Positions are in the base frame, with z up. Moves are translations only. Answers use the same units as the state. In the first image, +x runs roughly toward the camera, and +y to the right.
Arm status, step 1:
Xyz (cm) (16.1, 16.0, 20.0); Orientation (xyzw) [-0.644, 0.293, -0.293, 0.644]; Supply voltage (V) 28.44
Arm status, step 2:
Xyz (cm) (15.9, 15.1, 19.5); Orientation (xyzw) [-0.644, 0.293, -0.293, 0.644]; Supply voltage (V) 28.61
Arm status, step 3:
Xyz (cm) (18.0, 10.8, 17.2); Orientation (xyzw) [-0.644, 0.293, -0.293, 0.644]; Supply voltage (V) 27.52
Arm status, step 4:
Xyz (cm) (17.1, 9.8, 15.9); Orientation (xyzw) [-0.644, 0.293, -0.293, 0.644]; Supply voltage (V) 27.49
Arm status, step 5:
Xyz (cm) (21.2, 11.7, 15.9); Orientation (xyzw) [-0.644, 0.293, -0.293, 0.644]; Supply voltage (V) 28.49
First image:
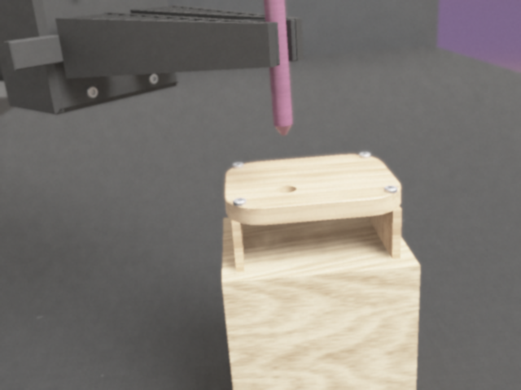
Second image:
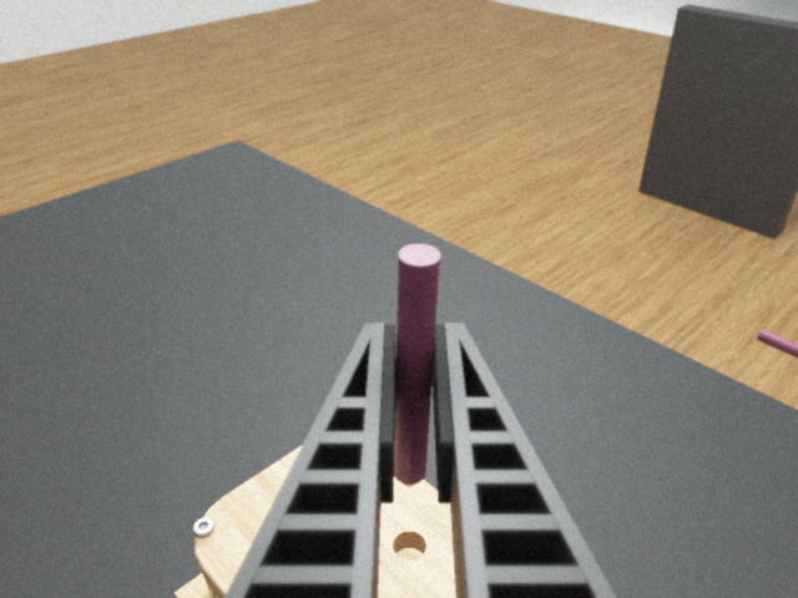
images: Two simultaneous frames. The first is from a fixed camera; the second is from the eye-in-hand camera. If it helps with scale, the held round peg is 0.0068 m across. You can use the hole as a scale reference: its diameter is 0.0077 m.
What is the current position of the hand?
(21.2, 11.7, 15.9)

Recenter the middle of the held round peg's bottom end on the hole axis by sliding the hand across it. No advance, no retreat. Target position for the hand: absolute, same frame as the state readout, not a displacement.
(21.2, 11.7, 15.9)

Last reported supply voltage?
28.49 V
